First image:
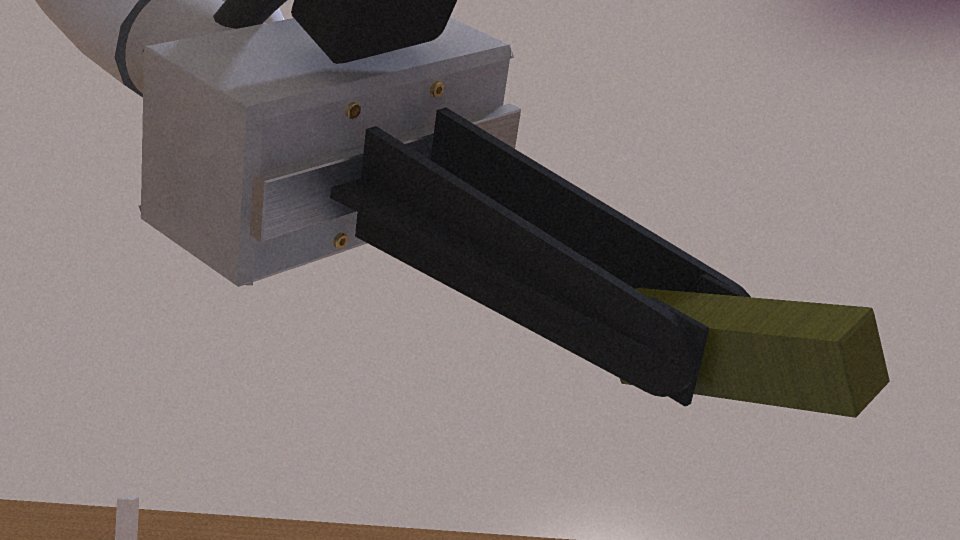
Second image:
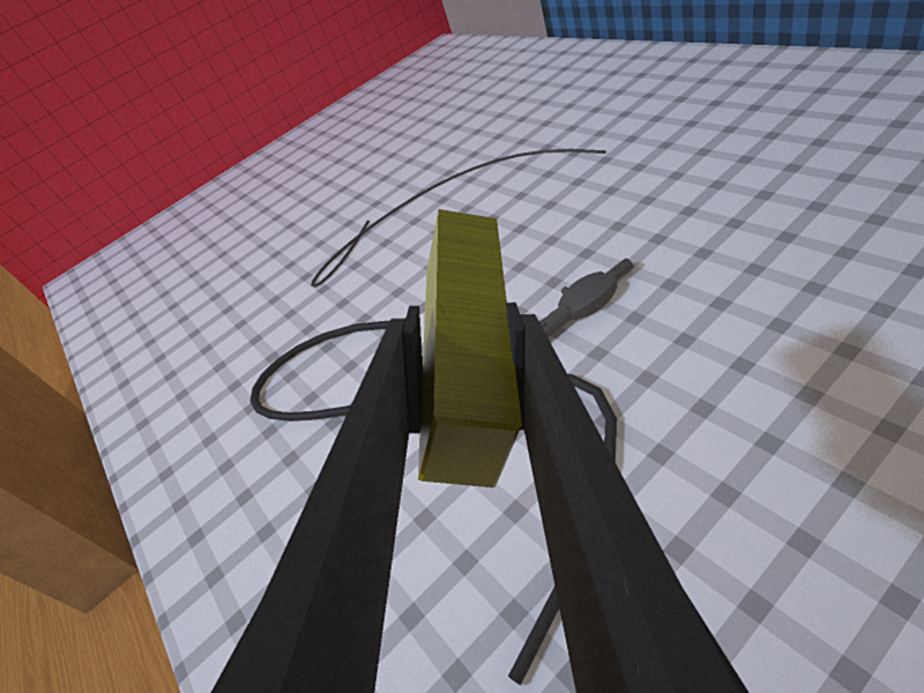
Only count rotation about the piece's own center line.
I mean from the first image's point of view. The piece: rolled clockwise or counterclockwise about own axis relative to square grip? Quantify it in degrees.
Counterclockwise, 12 deg
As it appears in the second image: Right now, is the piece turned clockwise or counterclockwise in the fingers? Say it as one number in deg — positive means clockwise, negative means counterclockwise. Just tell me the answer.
12
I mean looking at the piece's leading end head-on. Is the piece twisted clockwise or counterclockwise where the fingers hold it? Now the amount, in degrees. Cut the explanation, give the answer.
Counterclockwise, 12 deg
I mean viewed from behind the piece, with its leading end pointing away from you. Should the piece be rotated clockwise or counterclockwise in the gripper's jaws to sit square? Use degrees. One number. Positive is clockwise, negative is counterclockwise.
-12
